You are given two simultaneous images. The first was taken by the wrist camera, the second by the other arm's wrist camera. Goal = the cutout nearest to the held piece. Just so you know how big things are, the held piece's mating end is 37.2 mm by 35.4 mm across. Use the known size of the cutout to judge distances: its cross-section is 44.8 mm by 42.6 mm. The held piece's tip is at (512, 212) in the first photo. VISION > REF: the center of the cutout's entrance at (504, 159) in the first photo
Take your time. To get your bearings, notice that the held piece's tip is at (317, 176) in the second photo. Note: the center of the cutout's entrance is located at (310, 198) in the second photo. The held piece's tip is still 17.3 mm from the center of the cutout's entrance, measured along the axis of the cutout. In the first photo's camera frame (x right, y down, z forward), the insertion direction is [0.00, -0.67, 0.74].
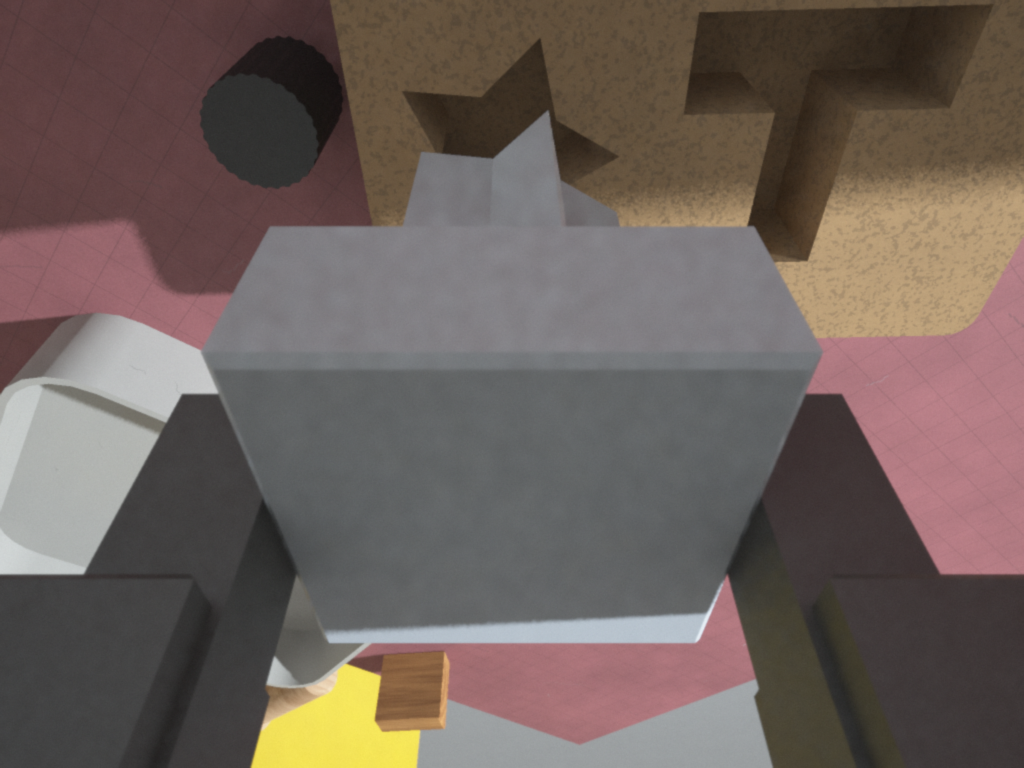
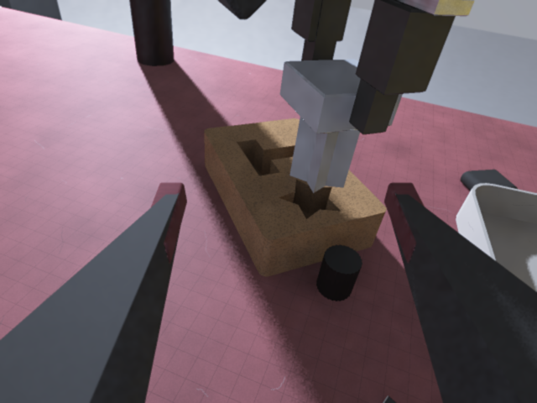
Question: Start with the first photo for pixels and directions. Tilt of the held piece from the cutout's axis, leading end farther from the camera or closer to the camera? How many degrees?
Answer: Closer, 1 degree
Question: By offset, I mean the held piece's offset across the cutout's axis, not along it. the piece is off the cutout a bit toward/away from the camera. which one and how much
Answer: away, 2.7 mm
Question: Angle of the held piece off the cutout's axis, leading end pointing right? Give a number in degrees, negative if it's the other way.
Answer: 0
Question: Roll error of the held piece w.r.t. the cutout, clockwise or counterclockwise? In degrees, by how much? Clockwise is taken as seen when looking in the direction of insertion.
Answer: Clockwise, 1 degree
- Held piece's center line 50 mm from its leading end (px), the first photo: (512, 399)
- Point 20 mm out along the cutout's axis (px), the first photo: (503, 205)
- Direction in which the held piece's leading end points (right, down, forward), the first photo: [0.00, -0.68, 0.73]
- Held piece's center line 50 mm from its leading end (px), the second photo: (333, 109)
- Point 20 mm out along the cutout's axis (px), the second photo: (315, 175)
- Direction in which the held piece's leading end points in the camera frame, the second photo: [-0.11, 0.77, 0.63]
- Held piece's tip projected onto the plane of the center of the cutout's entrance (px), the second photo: (313, 196)
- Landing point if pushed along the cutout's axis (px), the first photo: (511, 172)
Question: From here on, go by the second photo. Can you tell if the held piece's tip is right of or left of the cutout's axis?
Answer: Right
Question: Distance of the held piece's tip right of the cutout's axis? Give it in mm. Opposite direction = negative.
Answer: 1.4
